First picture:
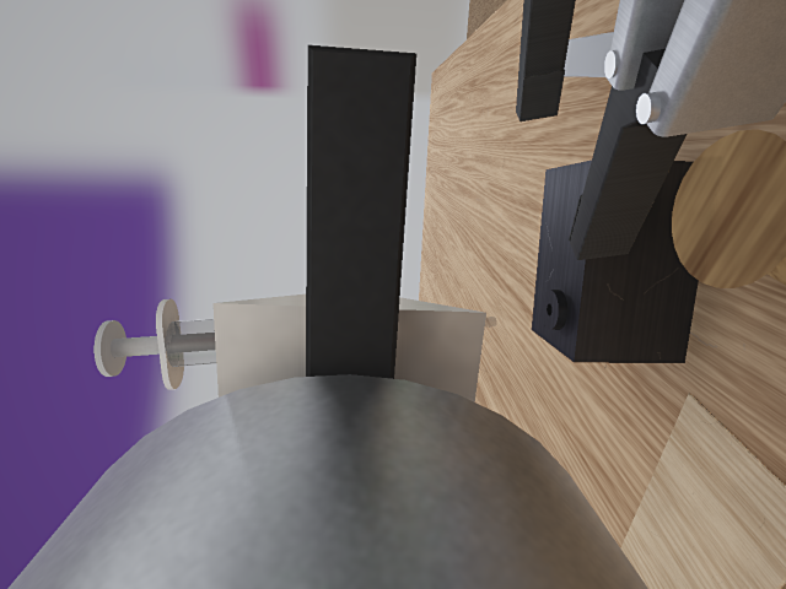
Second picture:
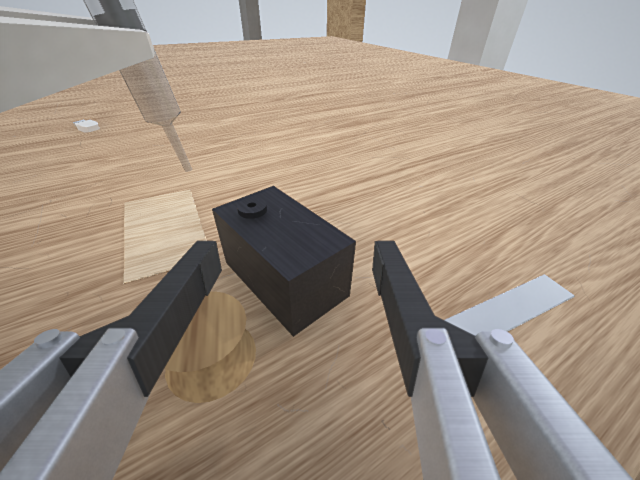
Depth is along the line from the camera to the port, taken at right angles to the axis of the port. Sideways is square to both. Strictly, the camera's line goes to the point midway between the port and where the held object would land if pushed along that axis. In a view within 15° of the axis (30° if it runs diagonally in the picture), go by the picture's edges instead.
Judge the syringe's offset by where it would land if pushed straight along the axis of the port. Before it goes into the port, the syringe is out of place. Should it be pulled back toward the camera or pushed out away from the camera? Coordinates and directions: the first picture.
Pushed out
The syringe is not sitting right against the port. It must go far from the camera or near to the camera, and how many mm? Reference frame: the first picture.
Far from the camera, by 26 mm.
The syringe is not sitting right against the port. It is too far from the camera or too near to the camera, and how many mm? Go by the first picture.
Too near to the camera, by 26 mm.
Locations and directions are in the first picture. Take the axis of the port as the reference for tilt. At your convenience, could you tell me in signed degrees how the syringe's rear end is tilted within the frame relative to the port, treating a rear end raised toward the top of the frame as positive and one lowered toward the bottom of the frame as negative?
-4°
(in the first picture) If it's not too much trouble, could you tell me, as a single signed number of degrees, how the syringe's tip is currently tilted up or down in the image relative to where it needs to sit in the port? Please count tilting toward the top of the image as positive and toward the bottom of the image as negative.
+4°
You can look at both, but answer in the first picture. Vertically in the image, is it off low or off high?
Low
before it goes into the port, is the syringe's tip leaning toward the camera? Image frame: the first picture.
no
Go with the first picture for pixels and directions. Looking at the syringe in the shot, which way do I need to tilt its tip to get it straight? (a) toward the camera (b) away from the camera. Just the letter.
a
